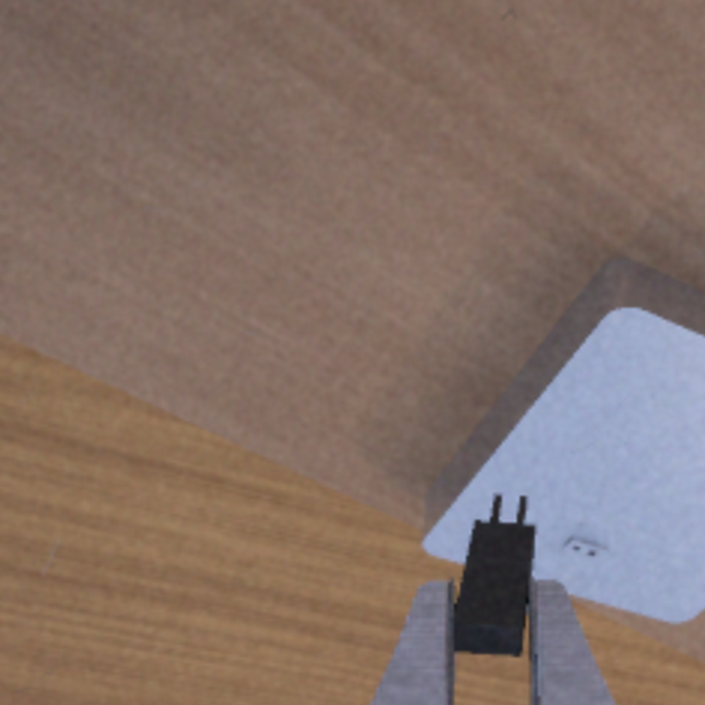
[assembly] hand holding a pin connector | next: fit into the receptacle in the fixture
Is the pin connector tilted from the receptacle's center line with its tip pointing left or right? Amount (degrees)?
5° right

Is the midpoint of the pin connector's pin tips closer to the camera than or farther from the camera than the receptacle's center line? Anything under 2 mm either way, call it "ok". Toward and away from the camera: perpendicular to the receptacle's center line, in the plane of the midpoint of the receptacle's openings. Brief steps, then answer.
Tip at (511, 497), receptacle at (584, 551)
Gap along the axis ≈ 26.2 mm
Pushed straight in, it lands at (508, 363)
Its miss has a component of 189.1 px closer to the camera
Scale that way ≈ 3.69 px/mm
Offset = 189.1 / 3.69 = 51.2 mm
Final answer: Closer

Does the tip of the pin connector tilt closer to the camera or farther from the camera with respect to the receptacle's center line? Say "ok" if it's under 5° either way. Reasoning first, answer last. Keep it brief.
If it were straight, the pin connector would be seen about 52° from end-on
It's seen about 33° from end-on
Its tail end leans 52 - 33 = 19° closer to the camera, so its tip points farther from the camera
Final answer: Farther

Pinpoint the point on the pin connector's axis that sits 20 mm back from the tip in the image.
(496, 586)

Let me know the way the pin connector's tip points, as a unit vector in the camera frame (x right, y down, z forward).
[0.04, -0.53, 0.85]

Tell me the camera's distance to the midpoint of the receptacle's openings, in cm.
20.4 cm

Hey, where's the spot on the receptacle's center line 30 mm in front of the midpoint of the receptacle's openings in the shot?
(594, 692)

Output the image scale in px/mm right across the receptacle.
5.2

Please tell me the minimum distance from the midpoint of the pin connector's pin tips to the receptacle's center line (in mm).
52.5
